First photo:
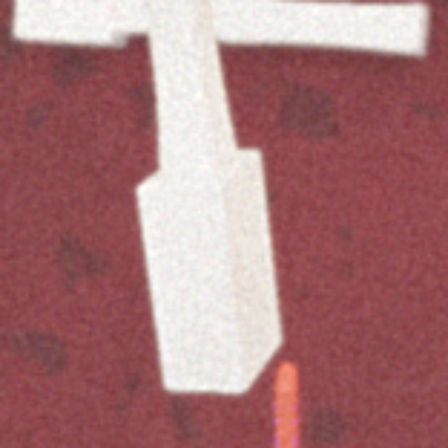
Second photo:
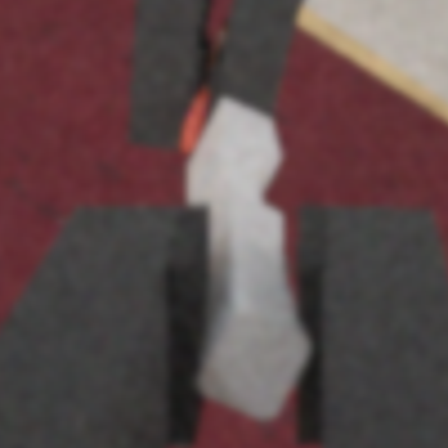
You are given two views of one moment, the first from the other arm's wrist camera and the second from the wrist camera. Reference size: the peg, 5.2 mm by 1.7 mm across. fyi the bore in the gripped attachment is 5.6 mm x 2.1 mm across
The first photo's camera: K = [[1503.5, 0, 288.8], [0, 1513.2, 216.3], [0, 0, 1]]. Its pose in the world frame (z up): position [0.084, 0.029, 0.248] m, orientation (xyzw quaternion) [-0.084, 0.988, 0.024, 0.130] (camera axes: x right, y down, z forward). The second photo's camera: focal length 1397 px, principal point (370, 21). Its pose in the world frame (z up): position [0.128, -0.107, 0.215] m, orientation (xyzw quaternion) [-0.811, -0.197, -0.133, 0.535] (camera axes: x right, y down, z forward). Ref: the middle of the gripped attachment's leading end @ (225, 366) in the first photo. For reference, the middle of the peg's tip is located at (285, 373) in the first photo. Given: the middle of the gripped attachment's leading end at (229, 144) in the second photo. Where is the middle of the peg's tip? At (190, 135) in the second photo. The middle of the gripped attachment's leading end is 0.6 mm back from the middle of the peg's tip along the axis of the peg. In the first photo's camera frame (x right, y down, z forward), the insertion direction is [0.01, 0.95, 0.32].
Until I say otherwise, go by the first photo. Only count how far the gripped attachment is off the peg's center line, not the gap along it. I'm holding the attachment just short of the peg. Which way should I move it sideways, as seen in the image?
Right.

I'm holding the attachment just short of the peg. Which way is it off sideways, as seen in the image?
Left.

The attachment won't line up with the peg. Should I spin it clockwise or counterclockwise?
Spin it 14° counterclockwise.

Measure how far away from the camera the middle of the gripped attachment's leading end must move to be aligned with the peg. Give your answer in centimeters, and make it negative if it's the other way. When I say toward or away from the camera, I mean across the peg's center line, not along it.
-0.04

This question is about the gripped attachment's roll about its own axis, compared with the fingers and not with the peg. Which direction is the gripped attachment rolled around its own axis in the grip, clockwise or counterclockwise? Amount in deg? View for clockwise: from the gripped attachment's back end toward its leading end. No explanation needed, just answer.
26 deg clockwise

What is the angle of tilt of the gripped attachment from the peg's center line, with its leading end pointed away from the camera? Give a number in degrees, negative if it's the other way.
-1

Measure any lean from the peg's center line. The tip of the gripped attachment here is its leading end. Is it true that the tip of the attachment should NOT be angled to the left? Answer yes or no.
no

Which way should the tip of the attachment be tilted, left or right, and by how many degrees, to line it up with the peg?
Left, 5 degrees

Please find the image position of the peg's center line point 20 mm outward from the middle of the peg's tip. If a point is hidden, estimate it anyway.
(283, 152)

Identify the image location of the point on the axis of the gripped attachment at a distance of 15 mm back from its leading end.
(204, 203)

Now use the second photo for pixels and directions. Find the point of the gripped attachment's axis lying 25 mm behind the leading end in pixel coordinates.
(236, 200)

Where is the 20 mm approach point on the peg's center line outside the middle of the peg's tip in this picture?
(174, 173)

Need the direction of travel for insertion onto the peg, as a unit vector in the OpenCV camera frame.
[-0.03, -0.14, 0.99]

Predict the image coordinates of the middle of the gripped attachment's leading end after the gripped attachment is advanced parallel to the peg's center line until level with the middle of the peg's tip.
(230, 143)

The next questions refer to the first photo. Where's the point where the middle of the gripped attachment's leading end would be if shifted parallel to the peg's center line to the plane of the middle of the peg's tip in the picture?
(225, 372)
